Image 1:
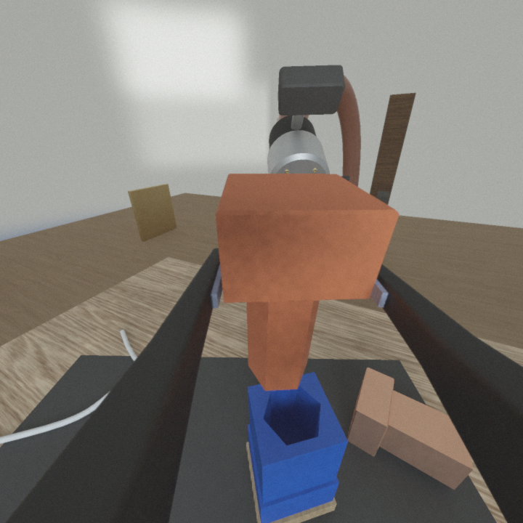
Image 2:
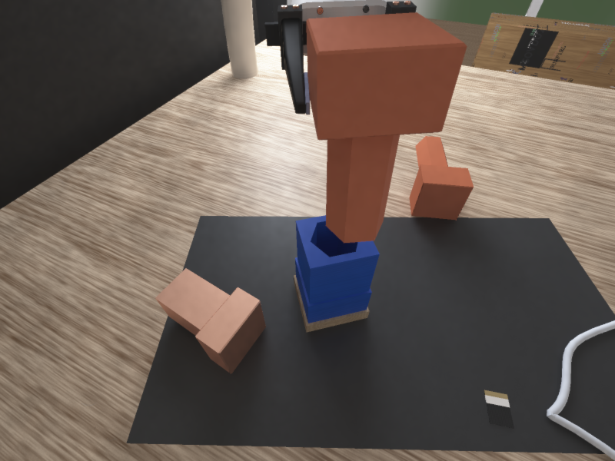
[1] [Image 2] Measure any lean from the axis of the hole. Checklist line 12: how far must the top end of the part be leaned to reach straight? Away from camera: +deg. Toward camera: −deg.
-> -4°
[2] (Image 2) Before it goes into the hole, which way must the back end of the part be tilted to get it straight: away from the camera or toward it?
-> The back end must be tilted 4° toward the camera.
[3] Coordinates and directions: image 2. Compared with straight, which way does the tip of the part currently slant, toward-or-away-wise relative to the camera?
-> Toward the camera
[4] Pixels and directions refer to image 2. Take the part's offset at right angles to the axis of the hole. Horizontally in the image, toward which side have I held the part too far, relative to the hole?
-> The right.
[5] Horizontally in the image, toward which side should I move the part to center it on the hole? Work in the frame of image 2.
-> The left.
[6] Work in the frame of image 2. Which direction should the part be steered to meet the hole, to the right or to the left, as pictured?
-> It should be steered to the left.
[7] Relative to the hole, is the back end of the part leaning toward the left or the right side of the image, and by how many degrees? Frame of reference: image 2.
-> Toward the left side, 2 degrees
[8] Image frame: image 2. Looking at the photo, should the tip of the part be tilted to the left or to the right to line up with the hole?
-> To the left.
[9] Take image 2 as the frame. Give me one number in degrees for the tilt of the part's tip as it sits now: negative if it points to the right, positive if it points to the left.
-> -2°
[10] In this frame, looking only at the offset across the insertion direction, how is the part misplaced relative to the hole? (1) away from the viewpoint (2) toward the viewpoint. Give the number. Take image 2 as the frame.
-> 2
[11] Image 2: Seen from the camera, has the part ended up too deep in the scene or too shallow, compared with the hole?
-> Too shallow
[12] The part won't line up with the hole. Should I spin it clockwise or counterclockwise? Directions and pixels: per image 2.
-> Spin it 10° counterclockwise.
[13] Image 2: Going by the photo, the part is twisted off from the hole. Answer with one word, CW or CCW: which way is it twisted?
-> CW
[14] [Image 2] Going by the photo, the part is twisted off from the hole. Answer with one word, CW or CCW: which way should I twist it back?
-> CCW
